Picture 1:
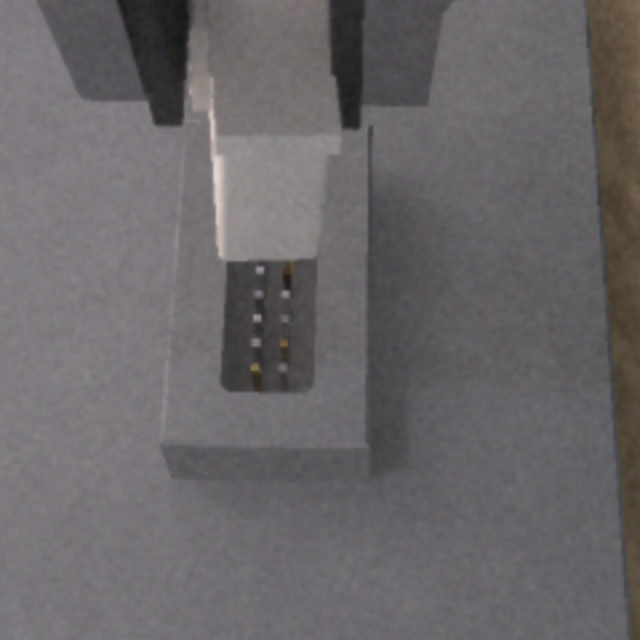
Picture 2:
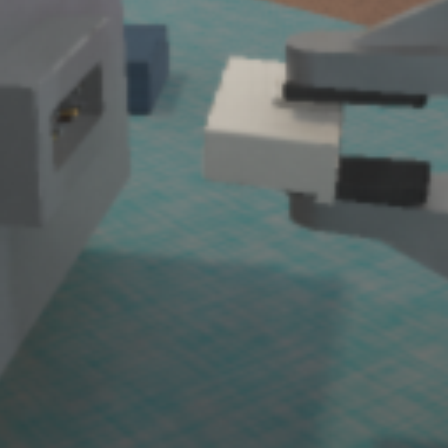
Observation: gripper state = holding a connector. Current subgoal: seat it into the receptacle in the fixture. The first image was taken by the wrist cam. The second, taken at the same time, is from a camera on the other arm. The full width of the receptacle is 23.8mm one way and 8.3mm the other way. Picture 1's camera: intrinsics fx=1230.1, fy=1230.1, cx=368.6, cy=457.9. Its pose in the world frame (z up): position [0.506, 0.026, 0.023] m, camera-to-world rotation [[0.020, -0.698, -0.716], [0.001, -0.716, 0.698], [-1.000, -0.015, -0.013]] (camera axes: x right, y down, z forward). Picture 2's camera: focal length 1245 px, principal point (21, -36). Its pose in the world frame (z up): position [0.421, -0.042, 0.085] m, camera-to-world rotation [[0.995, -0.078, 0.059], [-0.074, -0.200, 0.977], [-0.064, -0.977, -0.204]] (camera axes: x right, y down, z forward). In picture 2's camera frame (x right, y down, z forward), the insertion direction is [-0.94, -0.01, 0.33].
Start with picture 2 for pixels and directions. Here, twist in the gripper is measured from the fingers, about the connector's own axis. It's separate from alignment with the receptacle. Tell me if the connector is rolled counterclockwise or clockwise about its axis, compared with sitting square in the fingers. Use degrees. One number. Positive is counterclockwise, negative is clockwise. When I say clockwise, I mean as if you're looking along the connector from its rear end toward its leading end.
+6
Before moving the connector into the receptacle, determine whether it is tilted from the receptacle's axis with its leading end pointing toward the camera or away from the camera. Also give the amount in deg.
Toward, 4°
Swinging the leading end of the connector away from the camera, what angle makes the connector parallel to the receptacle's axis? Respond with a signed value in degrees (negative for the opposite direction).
+4
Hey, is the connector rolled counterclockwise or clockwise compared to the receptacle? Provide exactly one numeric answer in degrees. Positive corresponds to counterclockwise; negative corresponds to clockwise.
+6
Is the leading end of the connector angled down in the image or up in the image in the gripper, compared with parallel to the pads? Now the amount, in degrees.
Up, 5°
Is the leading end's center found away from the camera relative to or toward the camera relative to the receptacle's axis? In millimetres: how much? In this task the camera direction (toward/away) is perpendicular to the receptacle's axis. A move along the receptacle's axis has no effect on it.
Away, 1.8 mm
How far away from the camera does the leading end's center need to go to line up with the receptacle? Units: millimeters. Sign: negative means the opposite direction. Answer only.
-1.8
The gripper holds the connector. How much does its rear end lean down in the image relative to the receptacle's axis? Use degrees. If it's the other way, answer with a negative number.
+4
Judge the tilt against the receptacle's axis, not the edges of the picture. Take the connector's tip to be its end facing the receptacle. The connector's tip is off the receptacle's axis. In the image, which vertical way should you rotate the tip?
Down
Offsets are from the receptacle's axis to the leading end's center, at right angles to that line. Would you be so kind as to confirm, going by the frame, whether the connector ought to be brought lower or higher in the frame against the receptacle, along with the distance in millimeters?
Lower, 0.7 mm
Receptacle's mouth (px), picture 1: (271, 274)
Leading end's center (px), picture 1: (259, 137)
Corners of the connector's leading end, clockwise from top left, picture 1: (203, 22), (295, 22), (319, 260), (218, 263)
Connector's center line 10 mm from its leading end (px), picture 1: (263, 47)
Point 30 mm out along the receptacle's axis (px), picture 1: (247, 56)
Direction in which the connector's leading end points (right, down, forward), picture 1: [-0.11, 0.40, 0.91]
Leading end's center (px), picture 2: (216, 115)
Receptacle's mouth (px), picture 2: (79, 113)
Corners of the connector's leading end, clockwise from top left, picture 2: (229, 55), (226, 104), (201, 181), (204, 127)
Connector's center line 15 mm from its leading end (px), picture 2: (334, 129)
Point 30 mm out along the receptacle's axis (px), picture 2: (307, 124)
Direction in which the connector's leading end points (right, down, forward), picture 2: [-0.96, -0.09, 0.27]
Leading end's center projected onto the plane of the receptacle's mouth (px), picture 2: (83, 108)
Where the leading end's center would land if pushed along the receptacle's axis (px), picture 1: (272, 255)
